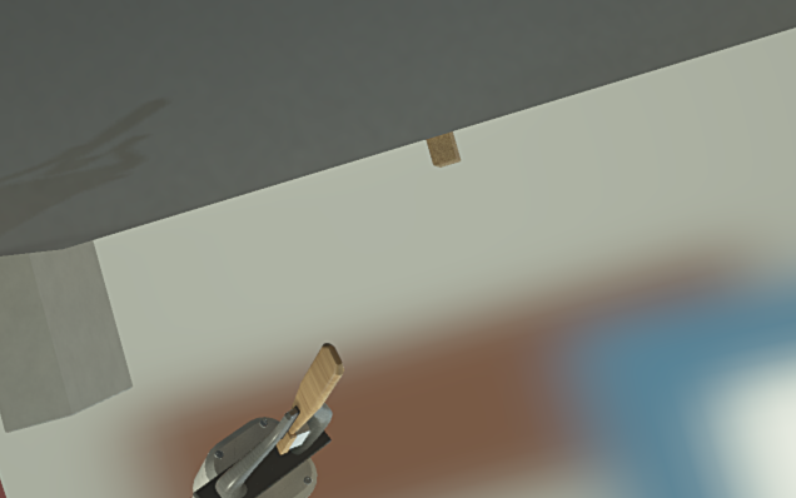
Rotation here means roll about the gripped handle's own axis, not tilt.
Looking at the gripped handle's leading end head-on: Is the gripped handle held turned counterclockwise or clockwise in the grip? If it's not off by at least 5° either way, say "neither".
clockwise

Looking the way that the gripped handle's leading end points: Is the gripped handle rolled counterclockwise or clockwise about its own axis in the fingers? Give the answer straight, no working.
counterclockwise

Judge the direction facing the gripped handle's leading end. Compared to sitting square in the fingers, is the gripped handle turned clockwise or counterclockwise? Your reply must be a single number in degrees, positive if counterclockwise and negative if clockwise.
-15
